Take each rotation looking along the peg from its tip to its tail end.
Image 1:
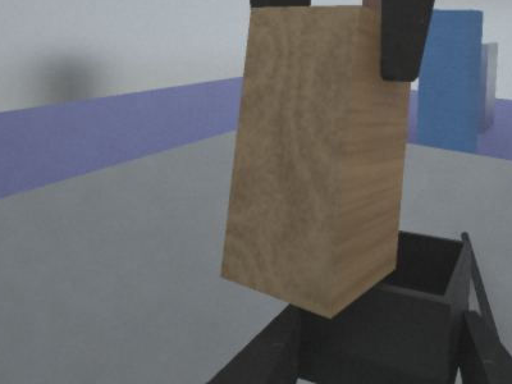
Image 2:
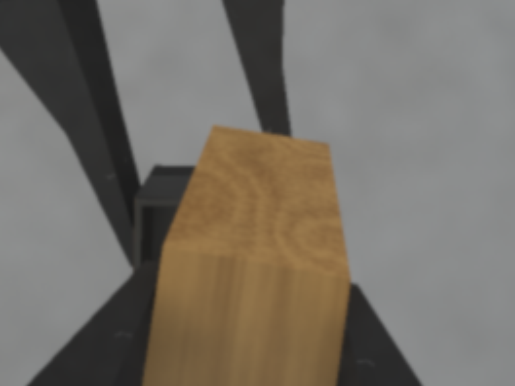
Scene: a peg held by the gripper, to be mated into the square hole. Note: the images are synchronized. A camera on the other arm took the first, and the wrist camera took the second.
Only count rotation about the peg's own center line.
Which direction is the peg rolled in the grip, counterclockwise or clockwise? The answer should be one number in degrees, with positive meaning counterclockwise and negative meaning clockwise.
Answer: +3
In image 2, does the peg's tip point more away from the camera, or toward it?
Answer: away
